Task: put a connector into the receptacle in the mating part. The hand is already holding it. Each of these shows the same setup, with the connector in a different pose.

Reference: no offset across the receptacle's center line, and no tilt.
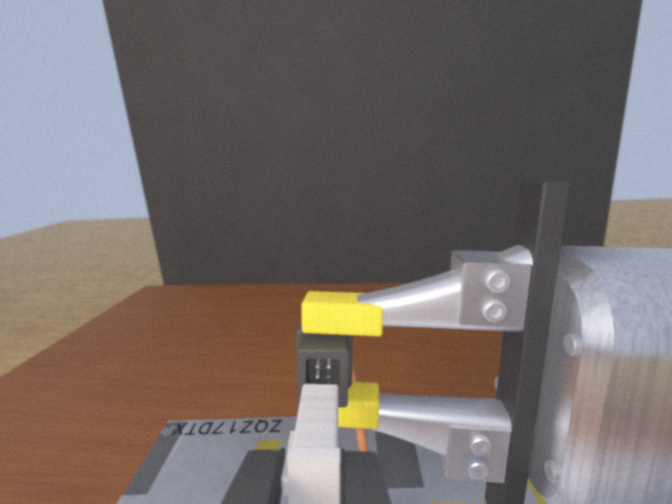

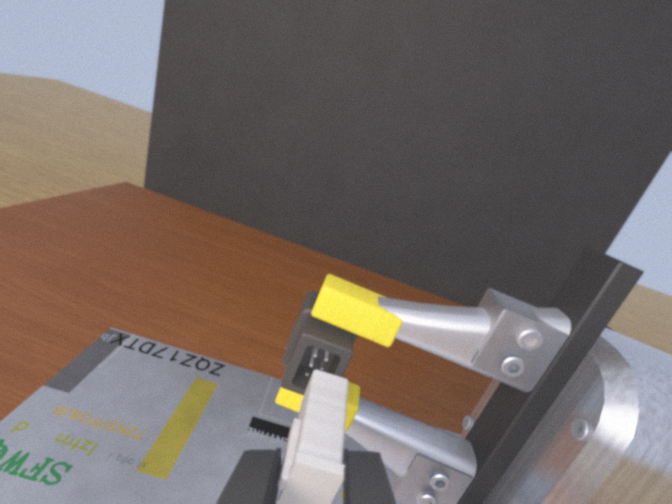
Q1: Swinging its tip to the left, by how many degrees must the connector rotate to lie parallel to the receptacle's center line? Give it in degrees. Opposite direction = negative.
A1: 2

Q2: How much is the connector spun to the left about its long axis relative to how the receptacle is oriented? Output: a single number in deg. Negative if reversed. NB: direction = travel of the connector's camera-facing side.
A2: 3

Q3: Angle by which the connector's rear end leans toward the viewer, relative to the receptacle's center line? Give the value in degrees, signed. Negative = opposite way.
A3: -8

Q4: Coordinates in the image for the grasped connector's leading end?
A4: [324, 391]

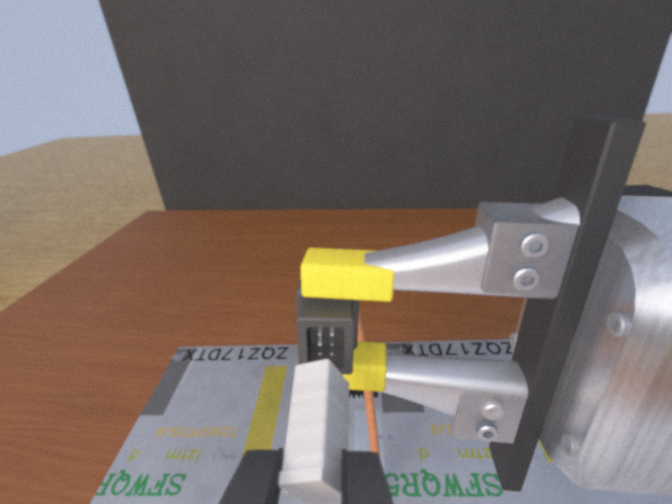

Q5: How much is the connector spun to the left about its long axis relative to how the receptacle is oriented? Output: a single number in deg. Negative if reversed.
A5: 24

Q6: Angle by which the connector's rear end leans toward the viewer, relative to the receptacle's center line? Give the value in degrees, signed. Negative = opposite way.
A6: -18

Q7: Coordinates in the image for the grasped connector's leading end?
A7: [323, 374]

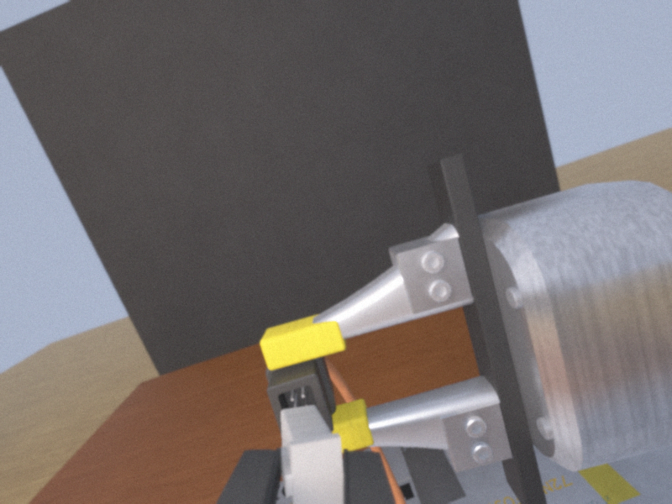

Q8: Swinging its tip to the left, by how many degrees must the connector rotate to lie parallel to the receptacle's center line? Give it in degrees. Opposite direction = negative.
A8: -9

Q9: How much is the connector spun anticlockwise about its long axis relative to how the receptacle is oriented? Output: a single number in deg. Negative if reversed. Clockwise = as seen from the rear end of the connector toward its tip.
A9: -14

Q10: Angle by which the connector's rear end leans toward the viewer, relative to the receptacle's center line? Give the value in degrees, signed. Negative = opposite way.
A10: 13

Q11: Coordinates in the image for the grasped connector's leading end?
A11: [299, 433]

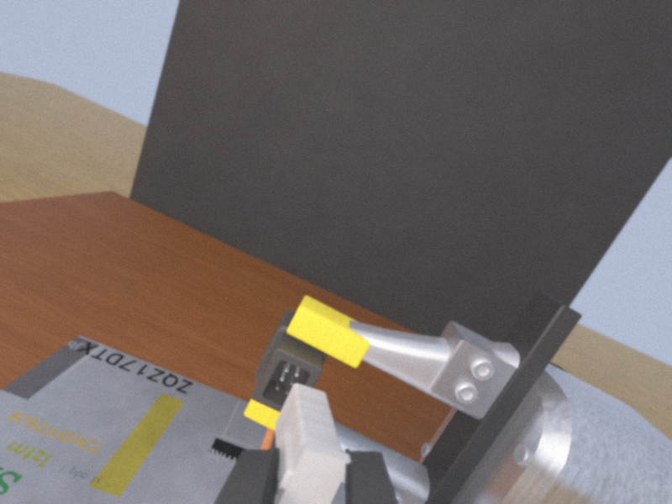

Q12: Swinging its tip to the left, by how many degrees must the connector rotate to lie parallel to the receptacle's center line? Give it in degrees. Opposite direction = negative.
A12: -11

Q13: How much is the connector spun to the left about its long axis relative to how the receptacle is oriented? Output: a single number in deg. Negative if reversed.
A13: 2

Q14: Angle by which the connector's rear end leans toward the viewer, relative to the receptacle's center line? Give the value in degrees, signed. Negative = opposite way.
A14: 4

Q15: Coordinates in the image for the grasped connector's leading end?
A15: [300, 408]
